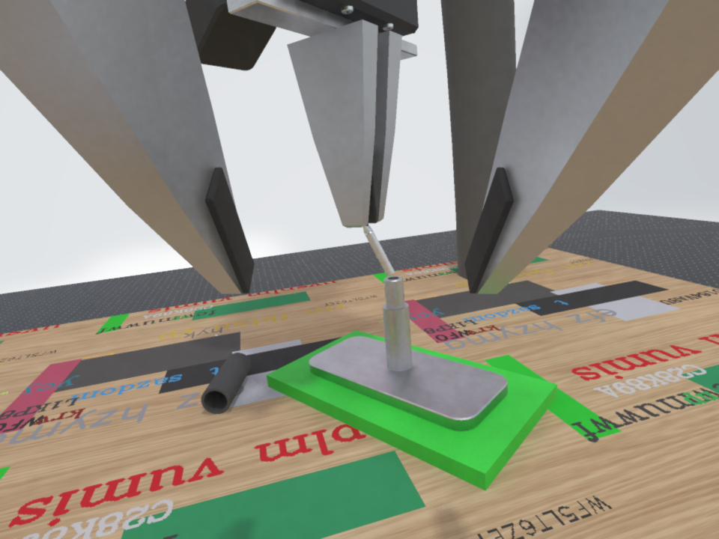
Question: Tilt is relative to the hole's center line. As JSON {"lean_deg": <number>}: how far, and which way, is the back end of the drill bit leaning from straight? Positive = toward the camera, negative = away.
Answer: {"lean_deg": 8.3}
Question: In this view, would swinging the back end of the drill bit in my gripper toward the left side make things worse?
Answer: Yes
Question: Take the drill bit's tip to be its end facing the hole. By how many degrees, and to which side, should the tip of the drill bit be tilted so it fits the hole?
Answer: 21.9° to the left
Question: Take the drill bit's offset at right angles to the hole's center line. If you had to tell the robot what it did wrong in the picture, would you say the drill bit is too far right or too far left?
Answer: I'd say it's too far left.
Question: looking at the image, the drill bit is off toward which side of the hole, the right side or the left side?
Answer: the left side
